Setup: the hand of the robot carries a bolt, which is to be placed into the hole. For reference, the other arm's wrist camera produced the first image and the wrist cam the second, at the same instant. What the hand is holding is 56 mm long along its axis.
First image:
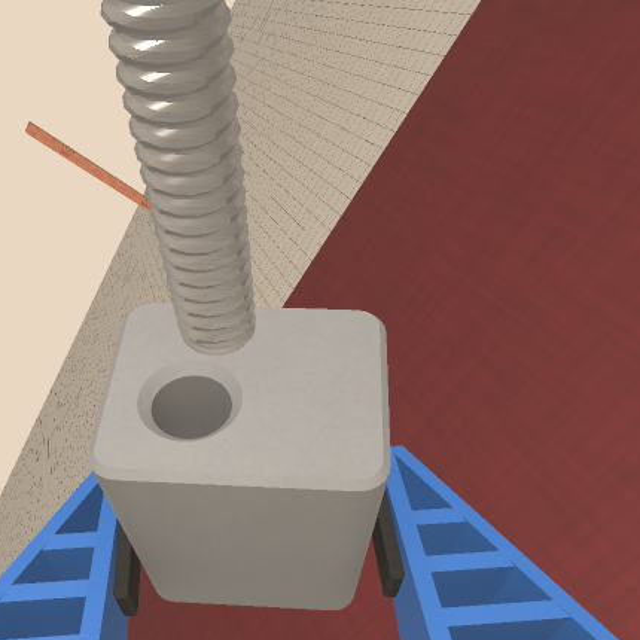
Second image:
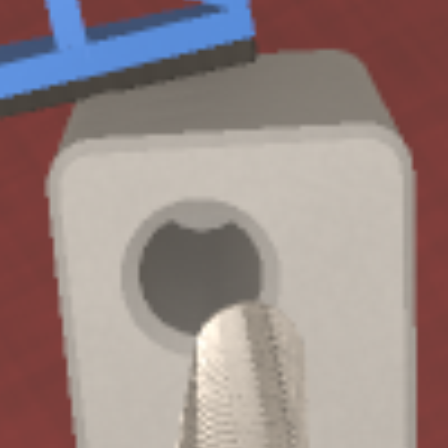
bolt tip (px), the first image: [218, 328]

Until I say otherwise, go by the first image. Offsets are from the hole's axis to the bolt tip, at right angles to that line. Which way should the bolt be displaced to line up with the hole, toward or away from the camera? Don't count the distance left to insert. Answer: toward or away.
toward
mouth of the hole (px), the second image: [200, 279]
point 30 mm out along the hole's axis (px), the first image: [121, 88]
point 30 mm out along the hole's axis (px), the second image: [200, 416]
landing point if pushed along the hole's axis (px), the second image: [247, 324]

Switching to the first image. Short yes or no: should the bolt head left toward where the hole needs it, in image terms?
Yes

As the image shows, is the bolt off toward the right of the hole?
Yes
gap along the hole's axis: 7.3 mm
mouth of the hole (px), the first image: [189, 398]
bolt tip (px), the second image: [249, 354]
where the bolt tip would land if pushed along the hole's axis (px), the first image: [224, 378]
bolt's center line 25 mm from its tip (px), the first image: [169, 31]

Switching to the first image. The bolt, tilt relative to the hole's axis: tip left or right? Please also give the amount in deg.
right, 1°

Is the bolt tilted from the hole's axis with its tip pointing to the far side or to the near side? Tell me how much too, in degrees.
far side, 2°

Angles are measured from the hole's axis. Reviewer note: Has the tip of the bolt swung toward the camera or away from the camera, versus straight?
The tip has swung 2° away from the camera.
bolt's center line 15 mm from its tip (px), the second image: [244, 424]

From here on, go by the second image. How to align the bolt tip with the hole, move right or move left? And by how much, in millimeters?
left, 3.3 mm

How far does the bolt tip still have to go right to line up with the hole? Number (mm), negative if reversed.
-3.3
